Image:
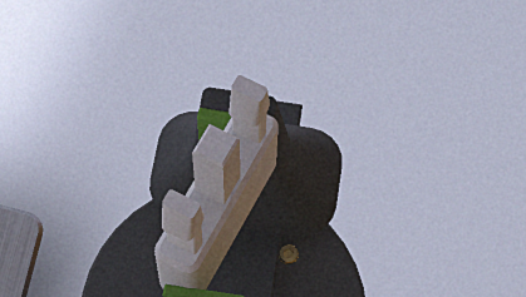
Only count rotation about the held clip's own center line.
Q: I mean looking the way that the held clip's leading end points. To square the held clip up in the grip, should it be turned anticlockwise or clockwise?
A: Clockwise
